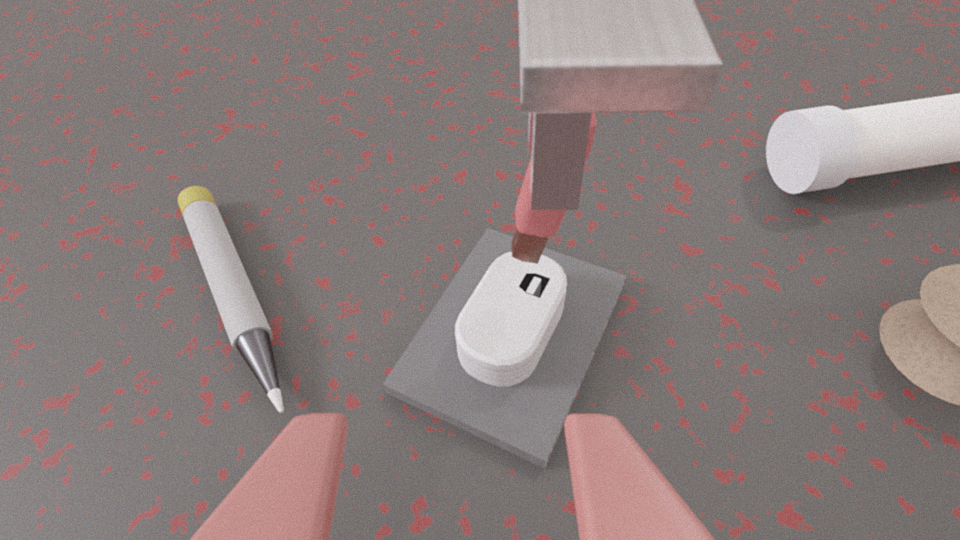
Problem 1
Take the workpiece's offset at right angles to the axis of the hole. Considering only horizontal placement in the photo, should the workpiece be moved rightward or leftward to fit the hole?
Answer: It should be moved rightward.
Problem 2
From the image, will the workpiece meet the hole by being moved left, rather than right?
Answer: No
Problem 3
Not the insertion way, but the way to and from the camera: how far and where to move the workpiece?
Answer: 2.6 mm farther from the camera
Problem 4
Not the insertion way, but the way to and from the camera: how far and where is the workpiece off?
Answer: 2.6 mm too close to the camera
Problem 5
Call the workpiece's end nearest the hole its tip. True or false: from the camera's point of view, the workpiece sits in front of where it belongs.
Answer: True
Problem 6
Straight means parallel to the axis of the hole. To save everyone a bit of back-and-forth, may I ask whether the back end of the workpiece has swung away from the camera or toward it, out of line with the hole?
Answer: Away
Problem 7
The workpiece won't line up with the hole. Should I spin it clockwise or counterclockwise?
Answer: Spin it 25° clockwise.
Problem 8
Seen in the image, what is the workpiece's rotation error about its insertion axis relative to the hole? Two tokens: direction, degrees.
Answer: anticlockwise 25
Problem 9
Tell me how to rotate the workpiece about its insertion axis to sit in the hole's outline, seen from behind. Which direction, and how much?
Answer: Clockwise, 25 degrees
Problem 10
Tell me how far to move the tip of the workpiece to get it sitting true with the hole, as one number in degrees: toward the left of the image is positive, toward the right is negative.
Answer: -12°
